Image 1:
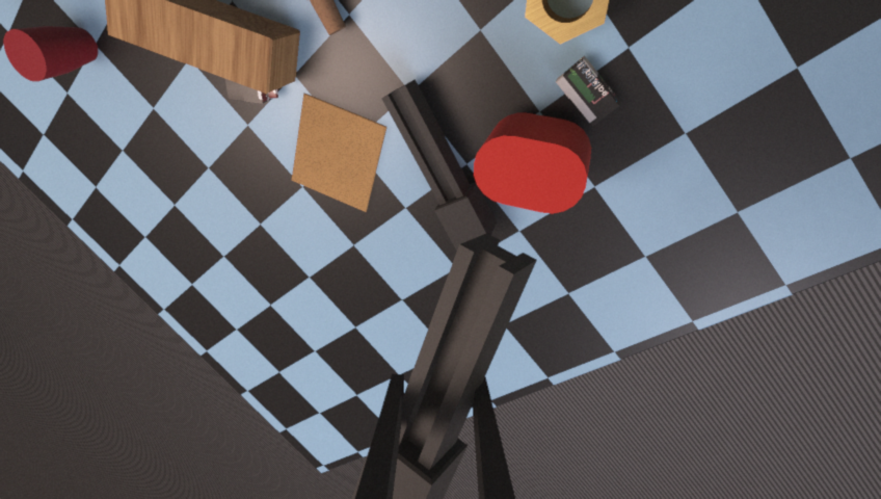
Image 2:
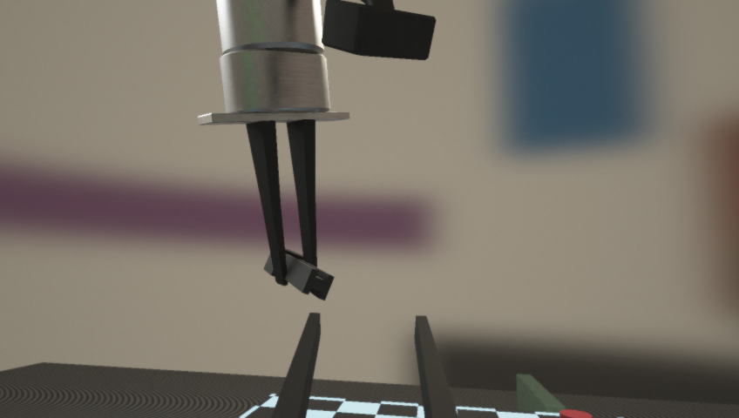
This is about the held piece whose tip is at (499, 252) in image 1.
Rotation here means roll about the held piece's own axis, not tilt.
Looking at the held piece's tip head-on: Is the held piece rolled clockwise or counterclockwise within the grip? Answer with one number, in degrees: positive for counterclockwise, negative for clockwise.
-32

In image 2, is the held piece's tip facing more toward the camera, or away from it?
Toward

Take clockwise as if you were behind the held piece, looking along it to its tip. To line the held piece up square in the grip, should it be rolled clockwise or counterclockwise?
Clockwise

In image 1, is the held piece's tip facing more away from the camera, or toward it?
Toward

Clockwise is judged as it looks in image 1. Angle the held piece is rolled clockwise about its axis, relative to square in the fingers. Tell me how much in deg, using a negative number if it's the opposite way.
32
